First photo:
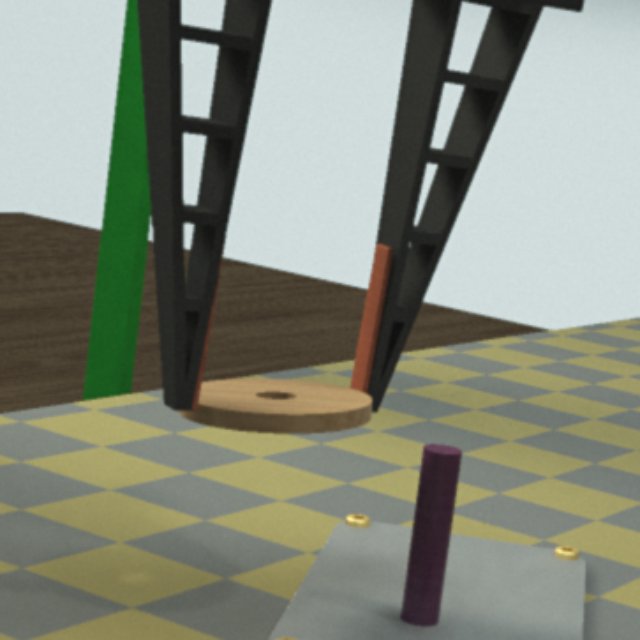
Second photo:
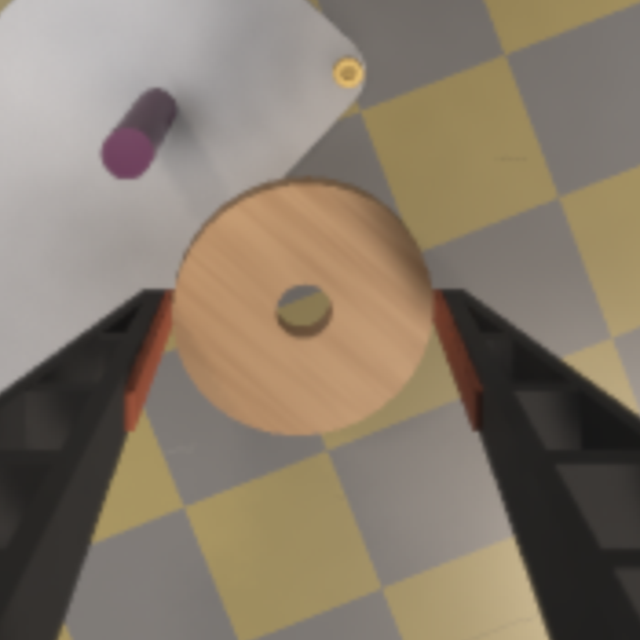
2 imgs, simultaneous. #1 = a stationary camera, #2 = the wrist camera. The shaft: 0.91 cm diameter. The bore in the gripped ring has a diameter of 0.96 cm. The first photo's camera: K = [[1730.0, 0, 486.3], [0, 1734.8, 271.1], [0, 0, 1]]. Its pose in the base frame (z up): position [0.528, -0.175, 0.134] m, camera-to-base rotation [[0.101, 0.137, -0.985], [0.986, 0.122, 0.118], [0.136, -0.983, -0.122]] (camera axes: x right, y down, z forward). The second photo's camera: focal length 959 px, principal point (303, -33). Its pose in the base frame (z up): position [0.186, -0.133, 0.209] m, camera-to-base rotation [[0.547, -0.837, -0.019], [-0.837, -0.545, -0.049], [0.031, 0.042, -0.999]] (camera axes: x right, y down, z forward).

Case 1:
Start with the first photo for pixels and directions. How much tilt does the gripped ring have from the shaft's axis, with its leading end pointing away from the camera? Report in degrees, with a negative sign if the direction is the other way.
-1
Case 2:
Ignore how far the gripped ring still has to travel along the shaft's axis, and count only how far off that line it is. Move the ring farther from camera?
No
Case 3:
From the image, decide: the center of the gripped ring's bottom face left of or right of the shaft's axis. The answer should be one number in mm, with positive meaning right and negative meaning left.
-39
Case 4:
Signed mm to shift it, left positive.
-39 mm
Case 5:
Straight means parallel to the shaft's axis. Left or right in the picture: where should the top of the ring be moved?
Right
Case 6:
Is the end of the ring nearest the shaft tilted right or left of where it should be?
right
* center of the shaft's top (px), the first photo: (442, 449)
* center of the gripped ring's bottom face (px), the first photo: (275, 414)
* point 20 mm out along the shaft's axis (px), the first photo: (454, 364)
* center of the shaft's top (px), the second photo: (127, 154)
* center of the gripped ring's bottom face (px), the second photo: (302, 299)
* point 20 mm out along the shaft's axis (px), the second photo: (107, 185)
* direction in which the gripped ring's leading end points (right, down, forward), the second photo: [-0.08, -0.11, 0.99]
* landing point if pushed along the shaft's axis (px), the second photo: (301, 293)
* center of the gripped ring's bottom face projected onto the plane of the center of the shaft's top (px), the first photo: (273, 426)
